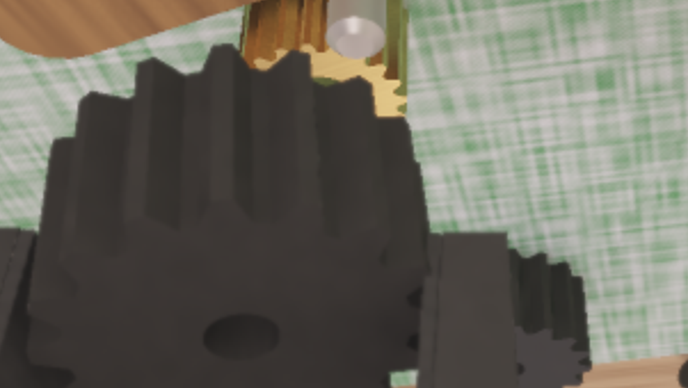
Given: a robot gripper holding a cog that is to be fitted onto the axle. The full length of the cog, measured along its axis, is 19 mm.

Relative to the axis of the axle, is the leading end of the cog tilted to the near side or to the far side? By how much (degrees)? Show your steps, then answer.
Leading end at (240, 182)
10 mm back along its center line: (241, 260)
If it were straight, that would be at (229, 267)
The difference has a component of 7.0 px to the near side
At about 6.09 px/mm, that's 7.0 / 6.09 = 1.1 mm
Its tail end leans asin(1.1 / 10) = 6° that way, so its leading end points to the far side
Answer: 6 degrees to the far side

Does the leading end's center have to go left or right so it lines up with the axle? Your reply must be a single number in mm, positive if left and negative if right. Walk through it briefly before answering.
Leading end at (240, 182), axle at (355, 46)
Gap along the axis ≈ 18.1 mm
Pushed straight on, it lands at (257, 48)
Its miss has a component of 97.8 px left
Scale that way ≈ 9.54 px/mm
Offset = 97.8 / 9.54 = 10.3 mm
Answer: -10.3

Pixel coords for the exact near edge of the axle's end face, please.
(357, 33)

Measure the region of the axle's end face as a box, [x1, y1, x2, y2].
[336, 33, 374, 58]

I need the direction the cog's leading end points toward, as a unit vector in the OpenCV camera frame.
[-0.18, -0.69, 0.70]

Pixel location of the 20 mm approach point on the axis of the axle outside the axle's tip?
(347, 194)

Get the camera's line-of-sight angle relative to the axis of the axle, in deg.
46

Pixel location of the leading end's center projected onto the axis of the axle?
(348, 178)

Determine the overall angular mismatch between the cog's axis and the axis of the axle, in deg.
9
